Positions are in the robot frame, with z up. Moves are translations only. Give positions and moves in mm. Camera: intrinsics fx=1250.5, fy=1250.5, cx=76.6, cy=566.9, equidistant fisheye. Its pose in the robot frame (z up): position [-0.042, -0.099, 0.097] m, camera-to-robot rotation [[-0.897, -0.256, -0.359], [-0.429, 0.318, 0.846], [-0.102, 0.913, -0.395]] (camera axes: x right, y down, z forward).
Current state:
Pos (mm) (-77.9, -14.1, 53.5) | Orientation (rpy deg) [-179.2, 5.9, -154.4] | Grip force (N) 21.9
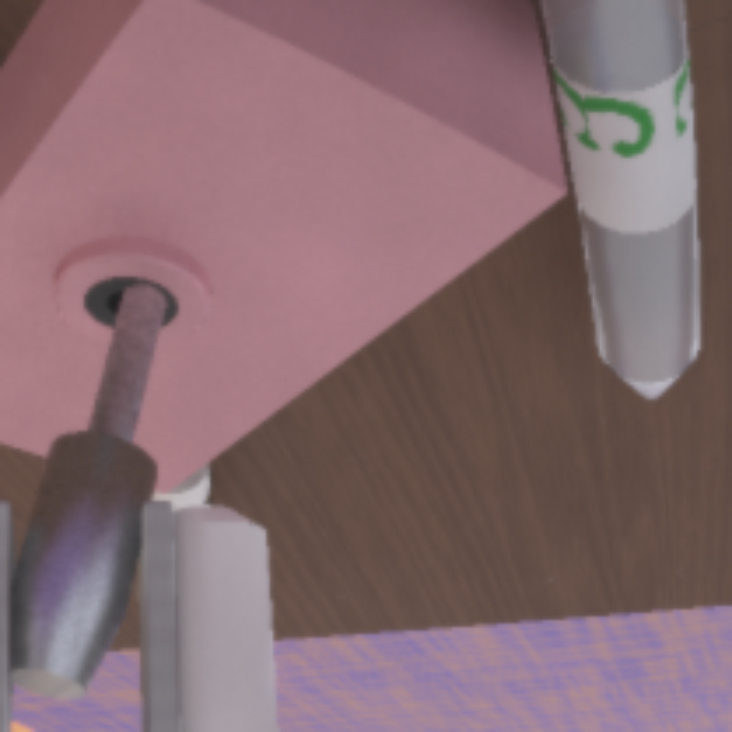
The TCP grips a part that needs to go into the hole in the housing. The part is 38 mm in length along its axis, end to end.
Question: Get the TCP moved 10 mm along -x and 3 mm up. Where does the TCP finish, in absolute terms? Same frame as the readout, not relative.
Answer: (-87.9, -14.1, 56.5)

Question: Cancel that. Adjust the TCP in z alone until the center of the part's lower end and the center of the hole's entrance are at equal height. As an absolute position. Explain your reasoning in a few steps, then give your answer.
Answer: Now at (-77.9, -14.1, 53.5)
Move by (0.0, 0.0, -2.2)
x: -77.9 + 0.0 = -77.9
y: -14.1 + 0.0 = -14.1
z: 53.5 - 2.2 = 51.3
Final answer: (-77.9, -14.1, 51.3)
